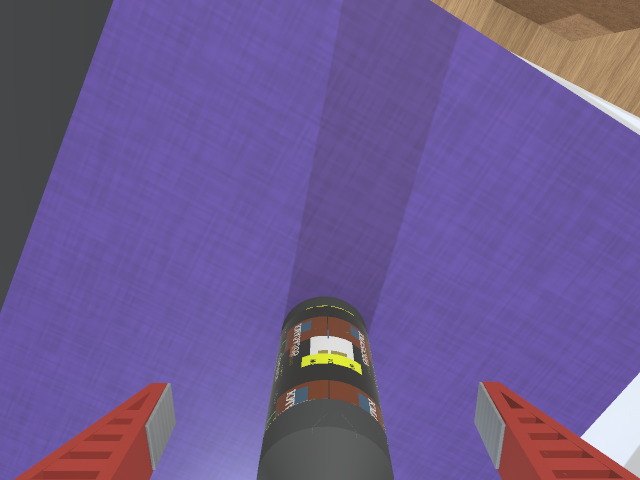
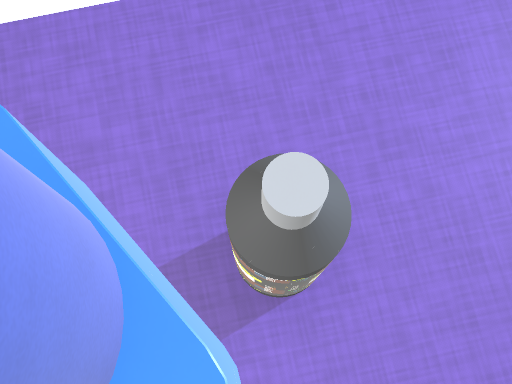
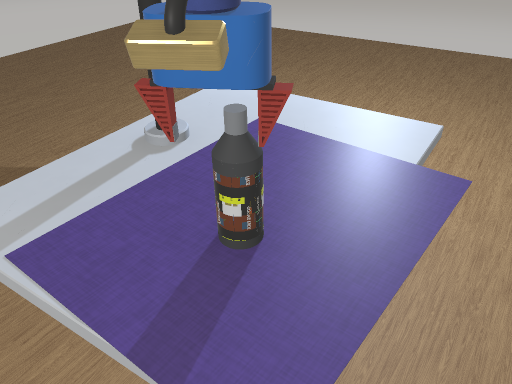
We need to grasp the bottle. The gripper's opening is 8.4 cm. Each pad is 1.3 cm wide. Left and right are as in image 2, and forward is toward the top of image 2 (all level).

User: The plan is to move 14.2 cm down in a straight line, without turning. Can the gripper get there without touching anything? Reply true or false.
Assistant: true
